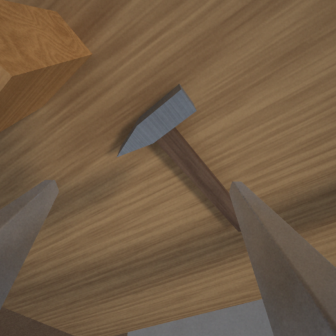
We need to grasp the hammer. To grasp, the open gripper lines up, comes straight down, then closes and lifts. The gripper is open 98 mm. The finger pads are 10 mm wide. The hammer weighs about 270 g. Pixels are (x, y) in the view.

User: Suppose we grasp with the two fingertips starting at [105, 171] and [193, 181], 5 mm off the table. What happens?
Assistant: A finger hits the hammer on the way in.
